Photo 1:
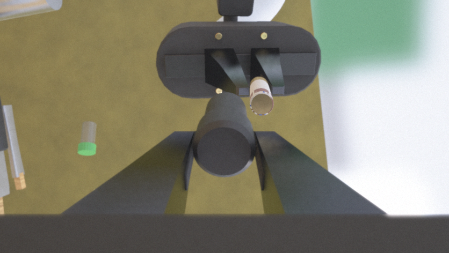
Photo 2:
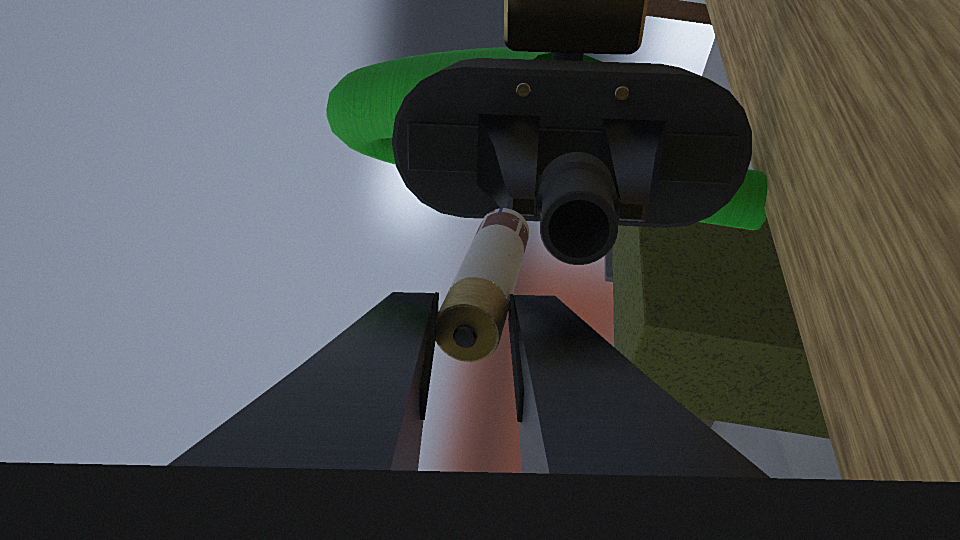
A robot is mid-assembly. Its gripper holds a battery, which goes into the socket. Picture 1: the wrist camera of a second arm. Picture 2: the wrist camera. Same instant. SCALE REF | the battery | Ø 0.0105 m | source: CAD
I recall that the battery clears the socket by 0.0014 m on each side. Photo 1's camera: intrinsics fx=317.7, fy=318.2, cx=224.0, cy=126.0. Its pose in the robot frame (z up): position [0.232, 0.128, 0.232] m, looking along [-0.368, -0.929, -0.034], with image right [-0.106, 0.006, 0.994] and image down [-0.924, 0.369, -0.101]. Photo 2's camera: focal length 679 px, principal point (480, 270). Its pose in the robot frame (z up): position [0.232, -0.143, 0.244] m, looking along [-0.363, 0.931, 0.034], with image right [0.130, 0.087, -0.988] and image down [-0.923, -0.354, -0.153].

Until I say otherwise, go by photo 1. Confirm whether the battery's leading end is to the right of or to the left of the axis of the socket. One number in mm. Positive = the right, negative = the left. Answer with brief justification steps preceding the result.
Tip at (261, 104), socket at (226, 111)
Gap along the axis ≈ 7.5 mm
Pushed straight in, it lands at (263, 109)
Its miss has a component of 37.2 px to the right
Scale that way ≈ 2.37 px/mm
Offset = 37.2 / 2.37 = 15.7 mm
Final answer: 15.7

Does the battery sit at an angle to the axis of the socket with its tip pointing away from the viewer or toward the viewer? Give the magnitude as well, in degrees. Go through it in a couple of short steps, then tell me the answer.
Tip at (261, 104)
30 mm back along its center line: (259, 90)
If it were straight, that would be at (256, 86)
The difference has a component of 4.1 px away from the viewer
At about 1.82 px/mm, that's 4.1 / 1.82 = 2.3 mm
Its back end leans asin(2.3 / 30) = 4° that way, so its tip points toward the viewer
Final answer: Toward, 4°

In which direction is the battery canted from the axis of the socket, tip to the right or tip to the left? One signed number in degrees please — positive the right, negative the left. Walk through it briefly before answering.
Tip at (261, 104)
30 mm back along its center line: (259, 90)
If it were straight, that would be at (256, 86)
The difference has a component of 2.4 px to the right
At about 1.89 px/mm, that's 2.4 / 1.89 = 1.3 mm
Its back end leans asin(1.3 / 30) = 2° that way, so its tip points to the left
Final answer: -2
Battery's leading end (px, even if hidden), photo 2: (504, 231)
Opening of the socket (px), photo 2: (578, 229)
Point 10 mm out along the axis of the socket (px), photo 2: (579, 243)
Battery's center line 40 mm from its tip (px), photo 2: (470, 321)
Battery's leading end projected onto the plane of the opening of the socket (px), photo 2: (507, 221)
